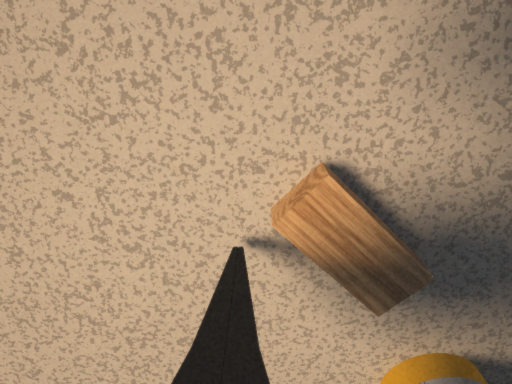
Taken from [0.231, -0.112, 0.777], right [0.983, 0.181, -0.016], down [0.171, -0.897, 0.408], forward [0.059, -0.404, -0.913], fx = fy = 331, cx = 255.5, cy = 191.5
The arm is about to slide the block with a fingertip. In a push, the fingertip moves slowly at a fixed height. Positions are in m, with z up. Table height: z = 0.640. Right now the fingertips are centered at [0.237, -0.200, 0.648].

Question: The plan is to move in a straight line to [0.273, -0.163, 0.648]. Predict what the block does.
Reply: It slides, and turns clockwise by about 35° (seen from above).

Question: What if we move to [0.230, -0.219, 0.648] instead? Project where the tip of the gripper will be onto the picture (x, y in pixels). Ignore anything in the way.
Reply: [217, 280]

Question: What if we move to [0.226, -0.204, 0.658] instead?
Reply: [211, 266]

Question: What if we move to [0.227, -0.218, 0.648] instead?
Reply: [212, 277]

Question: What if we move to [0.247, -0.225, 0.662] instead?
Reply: [250, 316]
